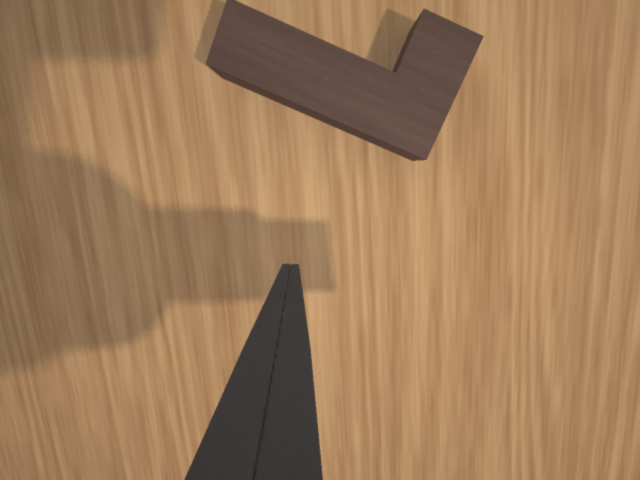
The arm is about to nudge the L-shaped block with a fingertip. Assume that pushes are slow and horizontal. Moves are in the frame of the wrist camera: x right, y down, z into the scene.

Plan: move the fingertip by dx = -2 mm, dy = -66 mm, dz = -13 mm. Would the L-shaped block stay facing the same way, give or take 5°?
No

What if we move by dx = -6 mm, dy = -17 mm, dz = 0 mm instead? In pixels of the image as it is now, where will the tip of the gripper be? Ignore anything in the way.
[272, 220]

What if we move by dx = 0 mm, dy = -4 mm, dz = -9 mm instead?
[289, 260]
